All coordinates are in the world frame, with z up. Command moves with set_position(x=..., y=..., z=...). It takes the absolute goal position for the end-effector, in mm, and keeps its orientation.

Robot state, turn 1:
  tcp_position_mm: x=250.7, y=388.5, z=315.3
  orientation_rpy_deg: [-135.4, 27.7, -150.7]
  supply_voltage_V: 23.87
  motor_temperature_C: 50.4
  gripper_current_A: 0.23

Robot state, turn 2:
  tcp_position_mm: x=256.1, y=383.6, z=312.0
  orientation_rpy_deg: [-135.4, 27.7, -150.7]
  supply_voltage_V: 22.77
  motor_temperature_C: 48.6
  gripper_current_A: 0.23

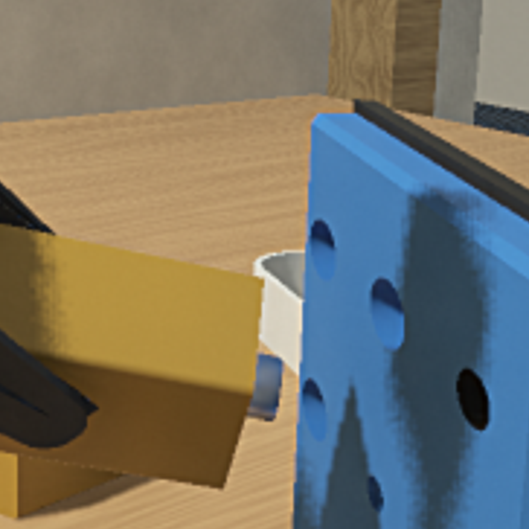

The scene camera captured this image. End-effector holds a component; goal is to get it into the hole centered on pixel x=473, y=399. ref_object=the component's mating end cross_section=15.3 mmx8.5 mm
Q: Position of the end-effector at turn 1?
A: x=250.7, y=388.5, z=315.3
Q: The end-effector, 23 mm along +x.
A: set_position(x=279.1, y=383.6, z=312.0)
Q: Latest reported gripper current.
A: 0.23 A
